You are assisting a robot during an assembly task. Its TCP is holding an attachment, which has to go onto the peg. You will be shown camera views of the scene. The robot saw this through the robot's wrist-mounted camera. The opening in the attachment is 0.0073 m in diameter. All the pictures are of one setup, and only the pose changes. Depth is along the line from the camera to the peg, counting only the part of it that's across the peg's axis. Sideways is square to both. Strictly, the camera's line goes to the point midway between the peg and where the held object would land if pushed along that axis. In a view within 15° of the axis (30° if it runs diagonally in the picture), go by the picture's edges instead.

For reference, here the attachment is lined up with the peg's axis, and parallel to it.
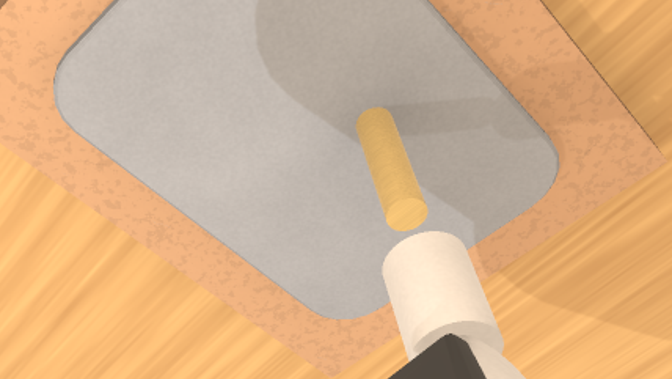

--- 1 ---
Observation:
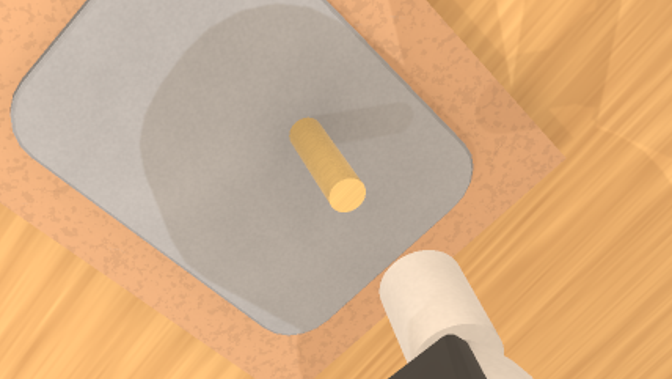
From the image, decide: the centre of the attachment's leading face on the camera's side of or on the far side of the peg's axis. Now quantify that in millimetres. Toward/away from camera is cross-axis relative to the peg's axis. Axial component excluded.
4 mm to the far side
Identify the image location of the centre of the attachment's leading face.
(419, 284)
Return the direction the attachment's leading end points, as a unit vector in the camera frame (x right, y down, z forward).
[-0.04, -0.61, 0.79]

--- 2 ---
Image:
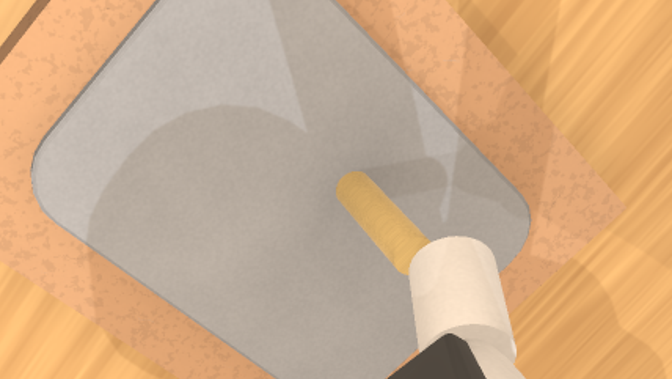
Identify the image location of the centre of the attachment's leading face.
(451, 267)
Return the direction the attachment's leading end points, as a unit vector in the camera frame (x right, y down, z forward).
[0.11, -0.70, 0.70]

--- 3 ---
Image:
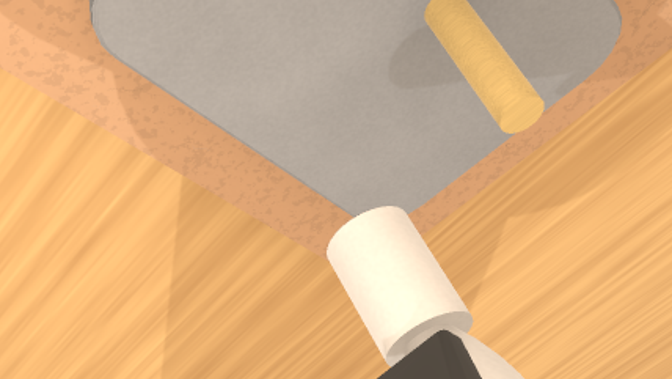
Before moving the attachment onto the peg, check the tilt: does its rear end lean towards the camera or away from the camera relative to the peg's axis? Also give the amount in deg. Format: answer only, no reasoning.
6° away
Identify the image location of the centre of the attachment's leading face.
(366, 235)
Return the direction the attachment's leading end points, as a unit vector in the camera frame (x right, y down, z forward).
[-0.33, -0.80, 0.50]

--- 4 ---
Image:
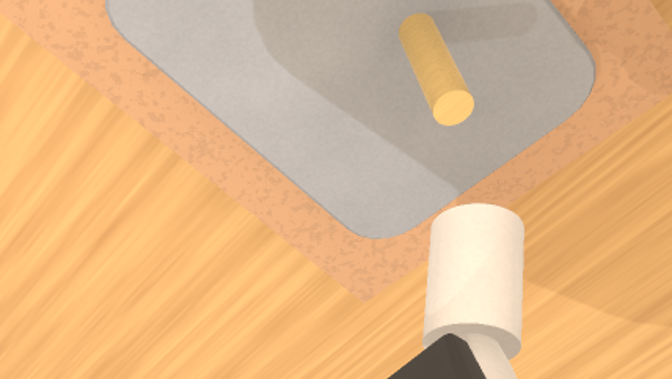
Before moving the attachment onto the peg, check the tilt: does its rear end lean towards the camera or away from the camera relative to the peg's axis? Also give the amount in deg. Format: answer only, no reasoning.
10° away
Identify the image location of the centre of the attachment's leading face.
(476, 227)
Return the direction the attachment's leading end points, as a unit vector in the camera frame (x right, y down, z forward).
[0.19, -0.89, 0.42]

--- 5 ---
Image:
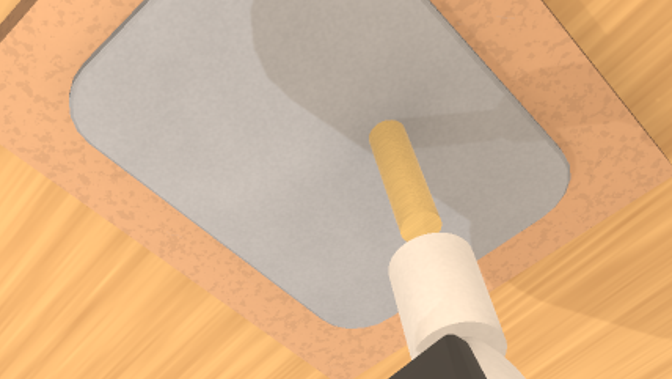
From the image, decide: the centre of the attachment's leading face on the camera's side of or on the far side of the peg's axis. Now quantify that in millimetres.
3 mm to the camera's side
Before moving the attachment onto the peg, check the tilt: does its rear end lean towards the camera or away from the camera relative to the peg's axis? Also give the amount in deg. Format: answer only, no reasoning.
1° towards
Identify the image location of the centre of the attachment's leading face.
(430, 264)
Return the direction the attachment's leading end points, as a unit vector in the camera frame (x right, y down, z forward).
[0.00, -0.71, 0.70]

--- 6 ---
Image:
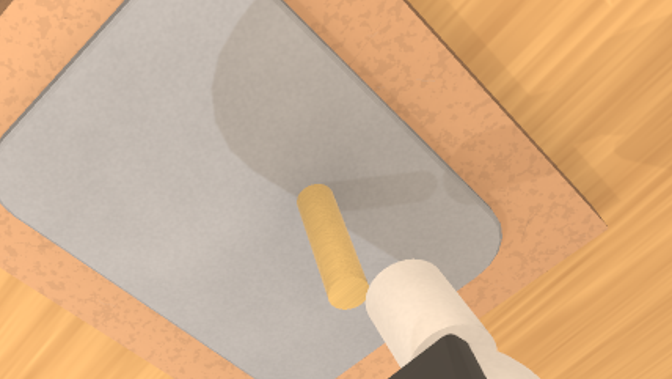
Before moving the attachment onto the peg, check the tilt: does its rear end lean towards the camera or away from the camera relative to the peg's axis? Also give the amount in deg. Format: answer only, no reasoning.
7° towards
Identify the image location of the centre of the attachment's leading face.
(404, 294)
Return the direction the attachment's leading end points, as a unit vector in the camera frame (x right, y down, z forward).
[-0.12, -0.54, 0.83]

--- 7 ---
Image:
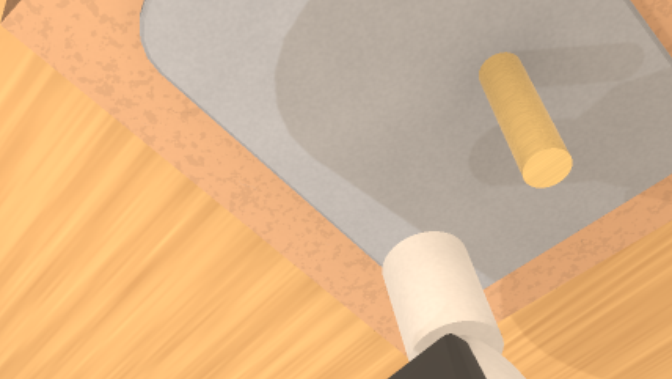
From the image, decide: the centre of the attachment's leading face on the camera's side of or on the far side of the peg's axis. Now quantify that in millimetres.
8 mm to the far side
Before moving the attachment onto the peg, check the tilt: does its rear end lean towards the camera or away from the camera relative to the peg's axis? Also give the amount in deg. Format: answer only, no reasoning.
2° away
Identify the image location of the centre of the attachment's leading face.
(423, 262)
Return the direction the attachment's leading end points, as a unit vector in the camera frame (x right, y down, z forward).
[-0.03, -0.72, 0.70]
